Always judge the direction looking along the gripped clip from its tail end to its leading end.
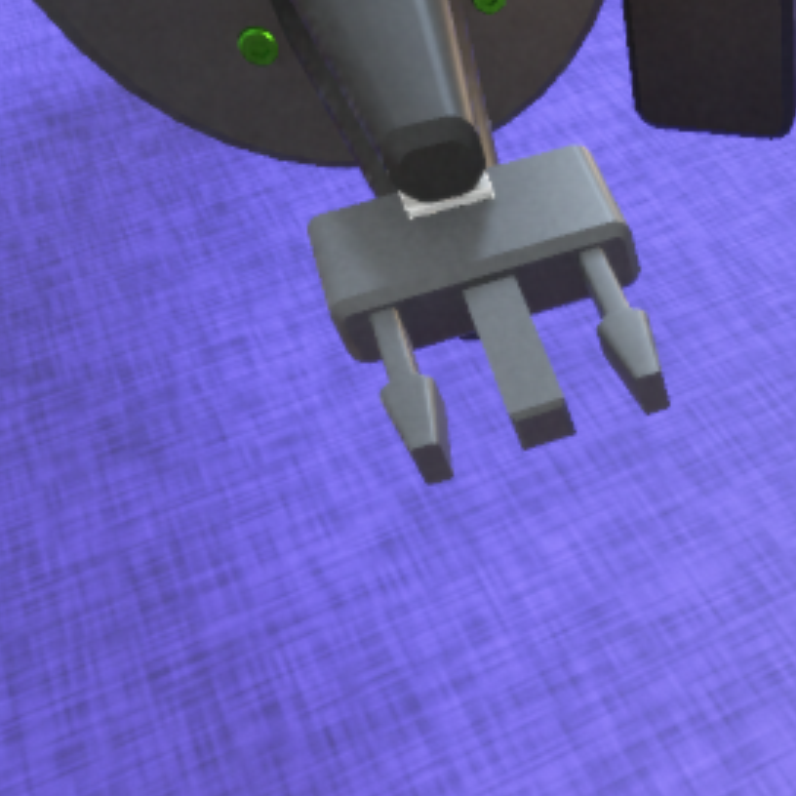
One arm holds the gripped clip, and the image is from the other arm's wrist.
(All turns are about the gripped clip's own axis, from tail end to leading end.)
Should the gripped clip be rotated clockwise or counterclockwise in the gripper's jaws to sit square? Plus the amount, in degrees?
counterclockwise, 1 deg

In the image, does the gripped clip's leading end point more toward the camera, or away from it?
toward
